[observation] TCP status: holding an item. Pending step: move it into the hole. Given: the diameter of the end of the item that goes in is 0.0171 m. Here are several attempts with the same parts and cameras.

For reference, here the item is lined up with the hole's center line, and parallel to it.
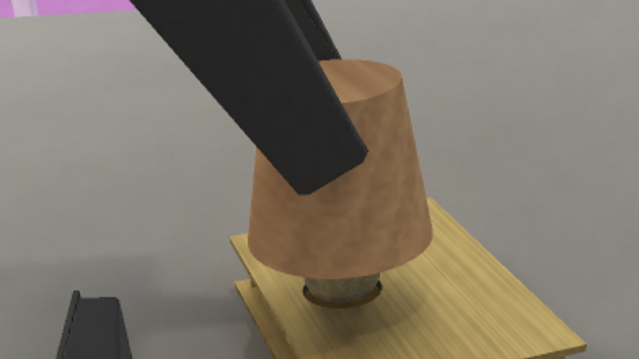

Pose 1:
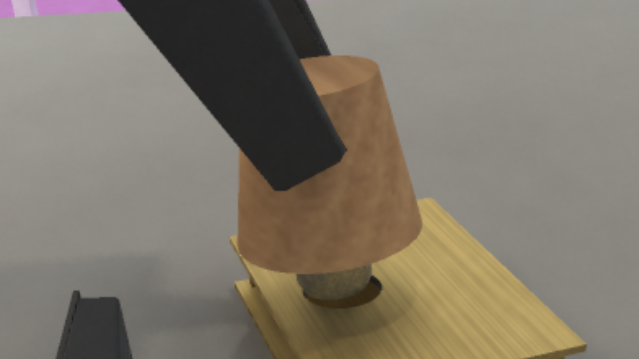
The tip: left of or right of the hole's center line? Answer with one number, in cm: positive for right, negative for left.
-0.14

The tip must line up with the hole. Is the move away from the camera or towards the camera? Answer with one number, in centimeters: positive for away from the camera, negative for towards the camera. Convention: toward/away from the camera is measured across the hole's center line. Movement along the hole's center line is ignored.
0.09

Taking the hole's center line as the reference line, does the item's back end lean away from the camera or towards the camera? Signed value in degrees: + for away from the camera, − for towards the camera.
2
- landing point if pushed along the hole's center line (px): [336, 290]

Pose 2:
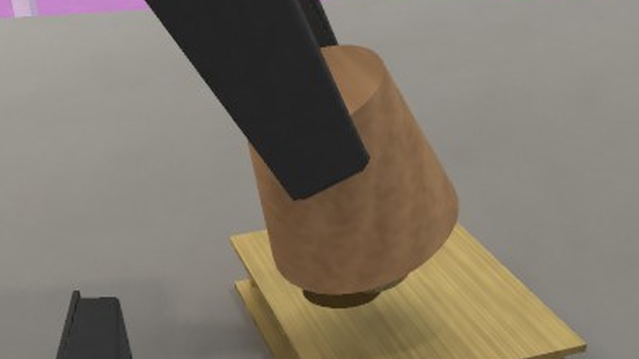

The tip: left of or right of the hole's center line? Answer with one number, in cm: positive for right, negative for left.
0.86

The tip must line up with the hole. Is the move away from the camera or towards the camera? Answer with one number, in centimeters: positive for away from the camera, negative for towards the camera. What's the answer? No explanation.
0.50

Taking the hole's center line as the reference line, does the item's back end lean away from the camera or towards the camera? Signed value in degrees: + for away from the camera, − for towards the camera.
-14
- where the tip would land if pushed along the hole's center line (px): [381, 297]
